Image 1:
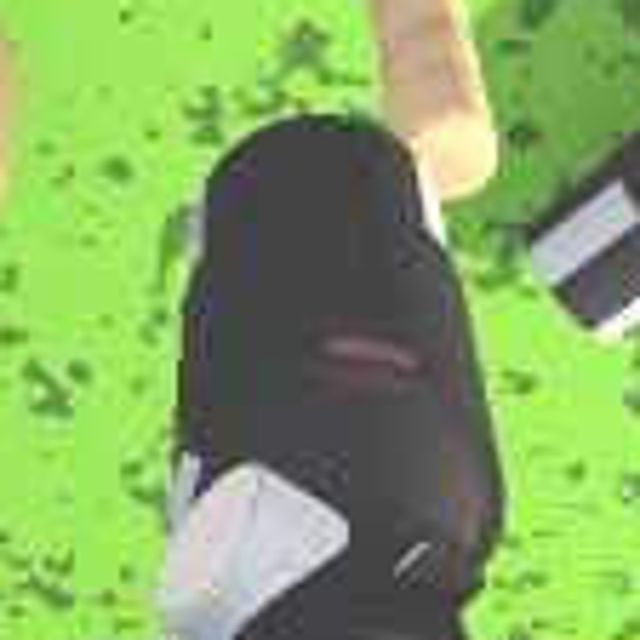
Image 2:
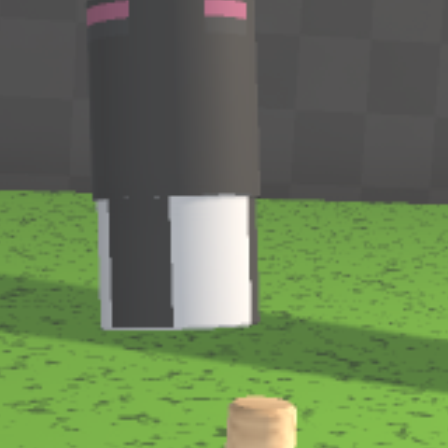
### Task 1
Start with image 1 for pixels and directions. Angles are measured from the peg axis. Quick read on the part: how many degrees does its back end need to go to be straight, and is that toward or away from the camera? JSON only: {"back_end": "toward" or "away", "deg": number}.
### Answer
{"back_end": "away", "deg": 9.7}

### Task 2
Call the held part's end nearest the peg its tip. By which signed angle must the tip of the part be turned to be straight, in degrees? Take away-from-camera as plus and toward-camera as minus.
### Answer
-9.7°

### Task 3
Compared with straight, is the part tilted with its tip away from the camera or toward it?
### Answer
It's tilted with its tip away from the camera.

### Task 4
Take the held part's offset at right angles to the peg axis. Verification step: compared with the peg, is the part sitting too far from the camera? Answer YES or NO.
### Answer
NO

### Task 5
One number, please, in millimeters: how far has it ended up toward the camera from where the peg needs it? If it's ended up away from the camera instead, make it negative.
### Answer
+2.2 mm

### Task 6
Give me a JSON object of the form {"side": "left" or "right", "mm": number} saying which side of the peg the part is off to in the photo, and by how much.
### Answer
{"side": "left", "mm": 10.5}
